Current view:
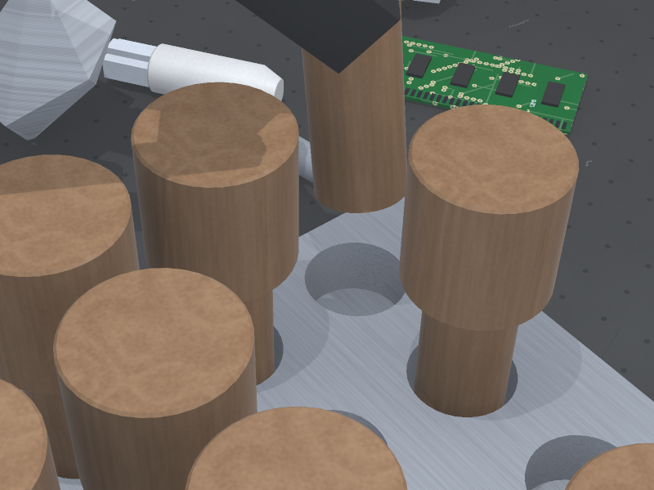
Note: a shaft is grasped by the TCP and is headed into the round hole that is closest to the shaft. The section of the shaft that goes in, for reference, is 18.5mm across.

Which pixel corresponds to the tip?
(361, 188)
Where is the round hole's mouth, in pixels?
(356, 278)
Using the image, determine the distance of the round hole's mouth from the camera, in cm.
26.1 cm
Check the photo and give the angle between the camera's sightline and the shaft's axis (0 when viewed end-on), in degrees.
59
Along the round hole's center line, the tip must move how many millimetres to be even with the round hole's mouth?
28.7 mm
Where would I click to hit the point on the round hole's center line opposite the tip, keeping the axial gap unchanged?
(360, 177)
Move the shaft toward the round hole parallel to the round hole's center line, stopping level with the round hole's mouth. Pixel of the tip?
(356, 289)
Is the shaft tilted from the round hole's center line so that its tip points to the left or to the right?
right
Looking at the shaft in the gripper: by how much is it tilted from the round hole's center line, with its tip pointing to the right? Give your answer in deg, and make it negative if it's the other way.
5
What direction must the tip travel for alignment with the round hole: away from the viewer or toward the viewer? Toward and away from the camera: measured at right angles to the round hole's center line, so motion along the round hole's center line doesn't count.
away
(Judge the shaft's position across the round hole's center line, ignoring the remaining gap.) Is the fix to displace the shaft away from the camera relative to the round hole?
Yes
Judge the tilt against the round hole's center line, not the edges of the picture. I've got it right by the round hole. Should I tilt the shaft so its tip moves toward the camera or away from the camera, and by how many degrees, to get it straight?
Tip away from the camera, 11°
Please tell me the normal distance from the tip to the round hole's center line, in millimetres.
3.4
